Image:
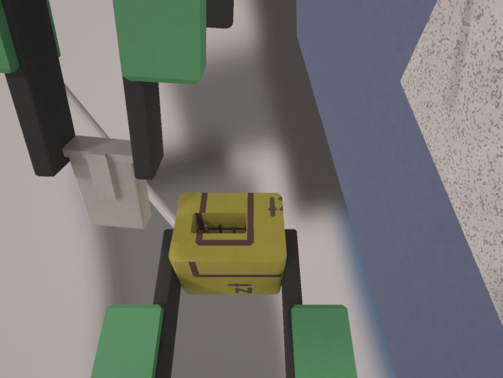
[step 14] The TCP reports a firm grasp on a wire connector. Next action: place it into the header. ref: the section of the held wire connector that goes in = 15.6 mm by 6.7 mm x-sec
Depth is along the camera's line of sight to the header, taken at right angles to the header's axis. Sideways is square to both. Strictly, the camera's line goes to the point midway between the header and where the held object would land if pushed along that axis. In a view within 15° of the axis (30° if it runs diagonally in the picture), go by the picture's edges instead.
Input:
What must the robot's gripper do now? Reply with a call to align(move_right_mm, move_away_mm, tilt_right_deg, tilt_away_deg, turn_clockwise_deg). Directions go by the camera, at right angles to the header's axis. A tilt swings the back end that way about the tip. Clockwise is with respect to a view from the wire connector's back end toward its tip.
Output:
align(25.4, -12.0, -10, -11, -3)
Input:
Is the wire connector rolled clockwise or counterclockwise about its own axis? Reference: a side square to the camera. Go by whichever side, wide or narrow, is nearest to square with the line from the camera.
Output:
clockwise
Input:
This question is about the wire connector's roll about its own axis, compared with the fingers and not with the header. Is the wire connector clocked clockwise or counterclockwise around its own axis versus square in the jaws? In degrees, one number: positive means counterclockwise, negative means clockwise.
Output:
-6
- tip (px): [121, 219]
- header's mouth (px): [219, 222]
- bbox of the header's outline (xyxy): [190, 212, 246, 233]
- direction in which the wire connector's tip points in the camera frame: [-0.08, 0.80, 0.60]
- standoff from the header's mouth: 2 mm
